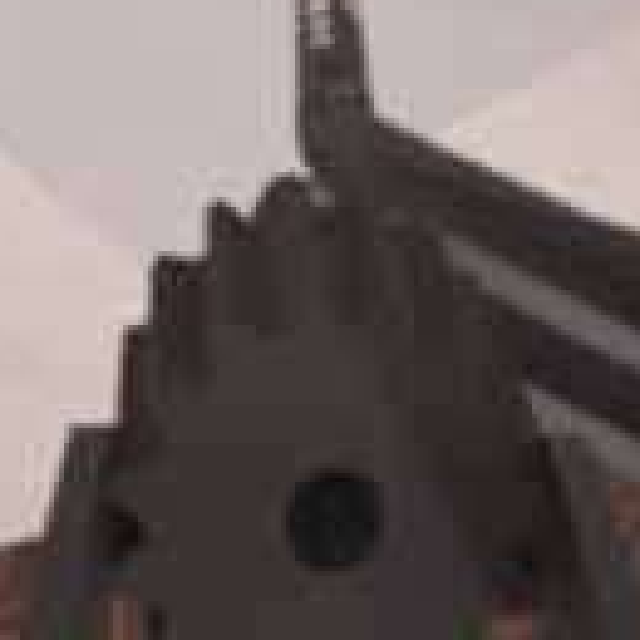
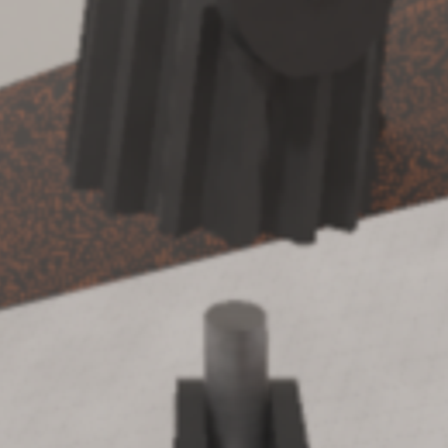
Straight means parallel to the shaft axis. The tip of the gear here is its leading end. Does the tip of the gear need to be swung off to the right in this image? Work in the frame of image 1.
Yes.
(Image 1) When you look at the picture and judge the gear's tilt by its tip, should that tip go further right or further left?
The tip should go further right.
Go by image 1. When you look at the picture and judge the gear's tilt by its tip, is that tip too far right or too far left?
The tip is too far left.
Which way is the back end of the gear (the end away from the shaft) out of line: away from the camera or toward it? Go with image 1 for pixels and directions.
Toward it
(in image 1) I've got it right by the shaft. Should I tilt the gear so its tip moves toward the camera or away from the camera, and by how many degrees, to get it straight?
Tip toward the camera, 5°
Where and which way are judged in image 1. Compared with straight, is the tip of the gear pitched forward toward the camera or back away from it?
The tip is pitched back away from the camera.
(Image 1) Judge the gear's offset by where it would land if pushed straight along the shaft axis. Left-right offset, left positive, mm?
4.6 mm
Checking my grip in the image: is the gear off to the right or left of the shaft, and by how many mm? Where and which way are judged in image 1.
Left, 4.6 mm
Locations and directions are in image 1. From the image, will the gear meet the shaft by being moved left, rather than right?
No
